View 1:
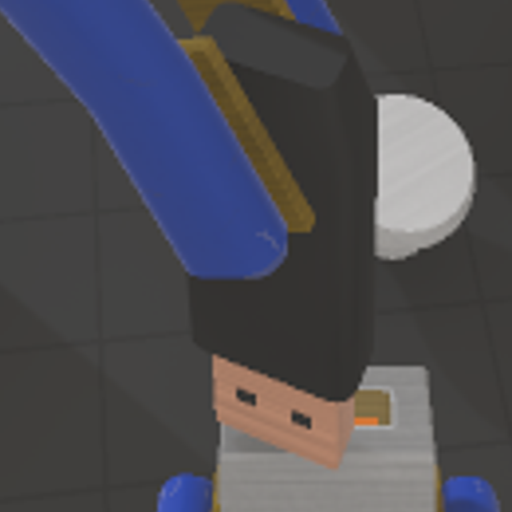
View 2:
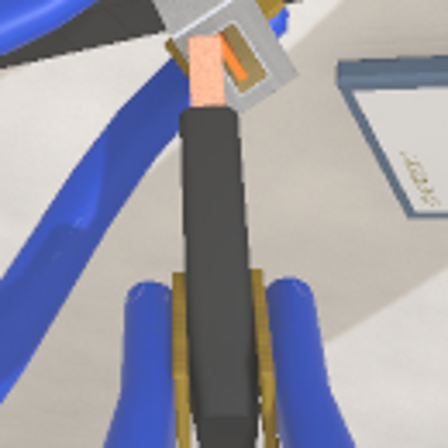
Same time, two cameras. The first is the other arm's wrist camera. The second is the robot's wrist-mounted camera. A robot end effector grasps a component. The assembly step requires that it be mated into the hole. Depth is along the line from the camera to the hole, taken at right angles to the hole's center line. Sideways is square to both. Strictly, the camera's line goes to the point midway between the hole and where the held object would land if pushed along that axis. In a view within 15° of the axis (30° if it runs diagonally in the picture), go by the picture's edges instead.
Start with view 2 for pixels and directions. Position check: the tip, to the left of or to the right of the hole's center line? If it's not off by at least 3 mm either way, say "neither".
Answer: left
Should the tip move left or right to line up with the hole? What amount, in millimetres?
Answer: 4.3 mm right
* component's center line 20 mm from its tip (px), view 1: (280, 281)
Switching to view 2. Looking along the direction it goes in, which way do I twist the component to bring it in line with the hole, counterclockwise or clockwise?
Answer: Twist it 22.5° counterclockwise.
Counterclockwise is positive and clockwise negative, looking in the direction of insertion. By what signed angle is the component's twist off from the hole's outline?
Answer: -22.5°
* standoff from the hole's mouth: 1.5 mm
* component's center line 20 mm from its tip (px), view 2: (213, 200)
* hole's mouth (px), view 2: (237, 58)
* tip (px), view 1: (284, 424)
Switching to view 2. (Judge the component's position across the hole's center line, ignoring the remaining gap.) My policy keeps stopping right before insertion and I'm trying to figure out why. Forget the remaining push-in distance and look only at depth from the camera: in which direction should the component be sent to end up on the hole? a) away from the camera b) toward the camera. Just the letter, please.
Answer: a
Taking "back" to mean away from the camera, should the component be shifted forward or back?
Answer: back
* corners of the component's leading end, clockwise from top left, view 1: (235, 378), (354, 427), (336, 473), (215, 421)
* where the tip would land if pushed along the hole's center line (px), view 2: (202, 57)
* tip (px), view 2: (205, 65)
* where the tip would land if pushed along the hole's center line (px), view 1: (284, 439)
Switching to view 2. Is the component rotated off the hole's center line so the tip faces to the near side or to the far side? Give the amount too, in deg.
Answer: 1.8 degrees to the near side
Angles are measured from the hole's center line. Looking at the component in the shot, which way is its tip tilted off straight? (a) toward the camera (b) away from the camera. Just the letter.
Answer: a
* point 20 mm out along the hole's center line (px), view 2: (295, 167)
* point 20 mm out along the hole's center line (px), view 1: (324, 211)
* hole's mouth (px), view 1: (326, 408)
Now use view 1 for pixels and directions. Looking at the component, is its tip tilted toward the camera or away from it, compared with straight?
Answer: away
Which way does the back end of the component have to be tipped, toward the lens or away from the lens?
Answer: Away from the lens
